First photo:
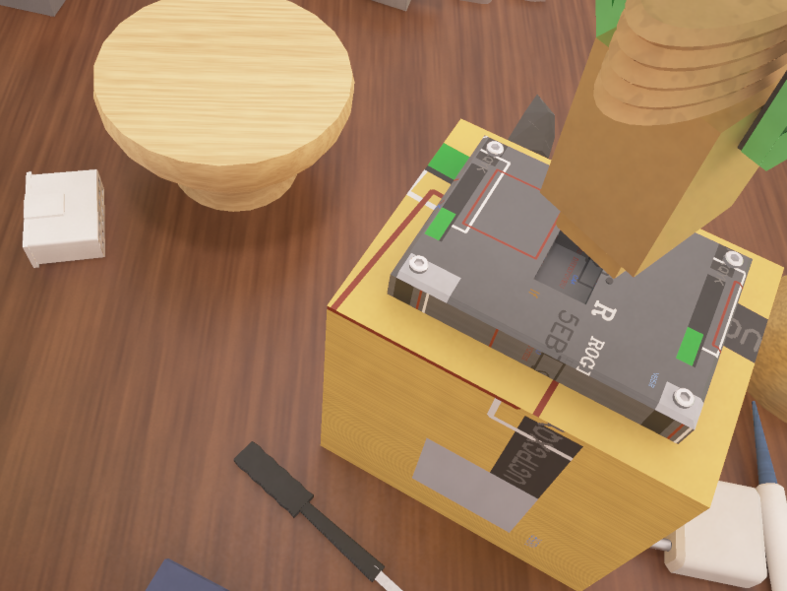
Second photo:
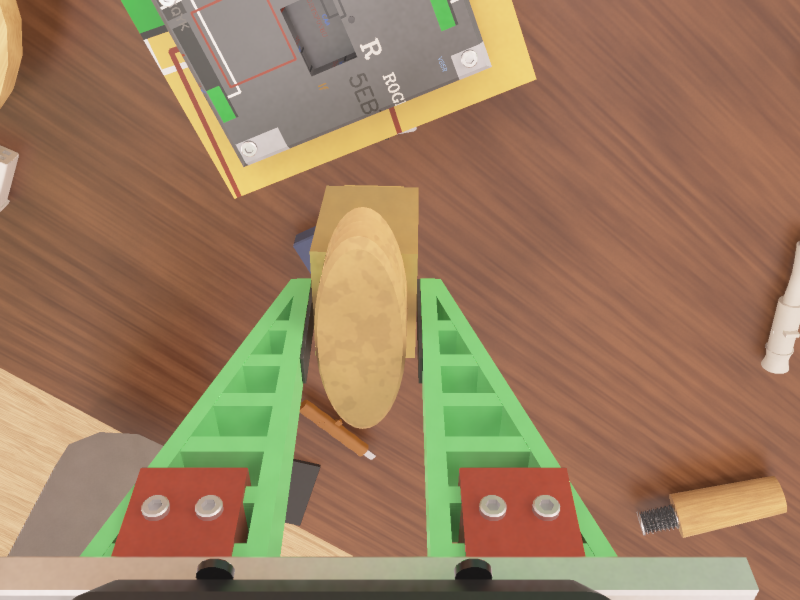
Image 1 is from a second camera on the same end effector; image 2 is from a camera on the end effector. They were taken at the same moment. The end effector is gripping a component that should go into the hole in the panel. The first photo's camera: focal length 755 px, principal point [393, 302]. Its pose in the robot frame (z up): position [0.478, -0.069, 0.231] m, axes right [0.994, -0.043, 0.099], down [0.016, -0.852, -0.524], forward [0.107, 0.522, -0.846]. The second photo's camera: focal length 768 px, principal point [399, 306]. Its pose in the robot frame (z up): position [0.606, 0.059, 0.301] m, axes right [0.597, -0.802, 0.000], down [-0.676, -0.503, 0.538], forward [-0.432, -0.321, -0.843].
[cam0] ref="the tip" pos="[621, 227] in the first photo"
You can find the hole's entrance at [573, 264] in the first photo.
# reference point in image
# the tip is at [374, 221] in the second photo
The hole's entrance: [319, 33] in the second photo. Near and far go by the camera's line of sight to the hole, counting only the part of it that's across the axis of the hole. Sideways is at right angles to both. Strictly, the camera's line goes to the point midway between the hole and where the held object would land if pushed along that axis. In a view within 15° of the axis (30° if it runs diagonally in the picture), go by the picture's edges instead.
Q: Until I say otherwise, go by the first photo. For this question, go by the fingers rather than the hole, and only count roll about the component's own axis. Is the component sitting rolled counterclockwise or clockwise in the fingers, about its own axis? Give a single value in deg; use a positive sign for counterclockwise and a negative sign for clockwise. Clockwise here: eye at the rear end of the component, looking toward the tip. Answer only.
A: -1
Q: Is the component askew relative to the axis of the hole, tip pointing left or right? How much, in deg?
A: 2° right
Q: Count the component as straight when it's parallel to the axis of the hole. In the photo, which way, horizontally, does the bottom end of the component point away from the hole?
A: Right
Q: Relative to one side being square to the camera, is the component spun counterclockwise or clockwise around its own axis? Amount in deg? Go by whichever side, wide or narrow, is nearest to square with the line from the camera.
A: 21° clockwise
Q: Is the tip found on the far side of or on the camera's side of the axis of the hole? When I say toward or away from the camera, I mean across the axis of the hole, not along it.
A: camera's side
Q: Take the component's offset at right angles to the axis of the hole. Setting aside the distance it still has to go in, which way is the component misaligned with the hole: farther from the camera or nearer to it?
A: Nearer
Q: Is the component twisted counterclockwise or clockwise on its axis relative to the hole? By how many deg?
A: 23° clockwise
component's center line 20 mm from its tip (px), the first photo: [662, 150]
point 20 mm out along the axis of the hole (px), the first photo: [597, 219]
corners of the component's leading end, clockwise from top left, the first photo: [557, 227], [628, 181], [683, 228], [613, 278]
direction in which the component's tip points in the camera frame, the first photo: [-0.08, 0.54, 0.84]
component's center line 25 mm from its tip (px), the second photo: [368, 271]
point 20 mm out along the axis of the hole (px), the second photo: [312, 50]
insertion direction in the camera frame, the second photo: [0.00, -0.54, 0.84]
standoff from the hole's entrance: 59.7 mm
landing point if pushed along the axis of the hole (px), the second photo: [379, 138]
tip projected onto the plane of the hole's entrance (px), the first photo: [536, 373]
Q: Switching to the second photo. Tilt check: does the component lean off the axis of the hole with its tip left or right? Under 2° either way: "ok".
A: ok
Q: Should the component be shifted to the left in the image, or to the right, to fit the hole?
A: It should be shifted to the left.
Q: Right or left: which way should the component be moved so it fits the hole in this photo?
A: left
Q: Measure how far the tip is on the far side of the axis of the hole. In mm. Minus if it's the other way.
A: 27.8
